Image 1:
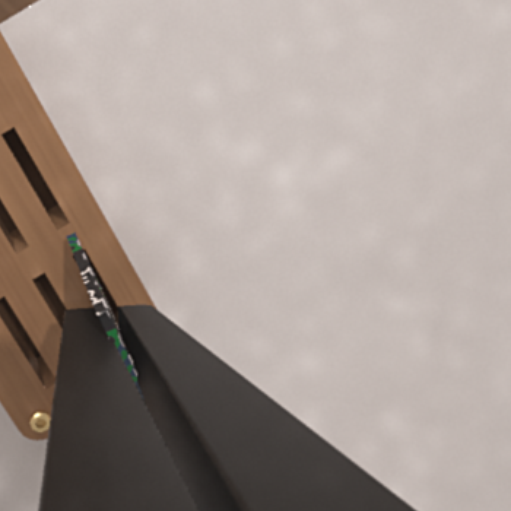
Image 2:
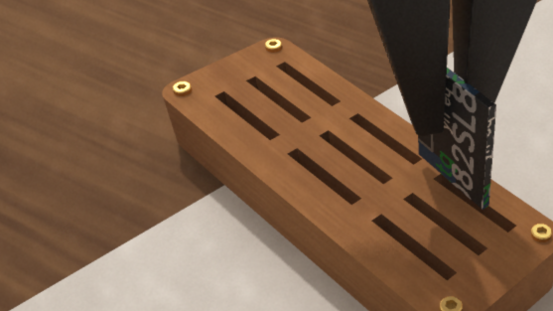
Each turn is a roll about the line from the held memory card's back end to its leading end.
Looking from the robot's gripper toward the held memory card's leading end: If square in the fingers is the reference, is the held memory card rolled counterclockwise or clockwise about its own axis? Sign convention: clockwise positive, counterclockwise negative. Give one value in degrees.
-23.0
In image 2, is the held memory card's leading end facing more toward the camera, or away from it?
away
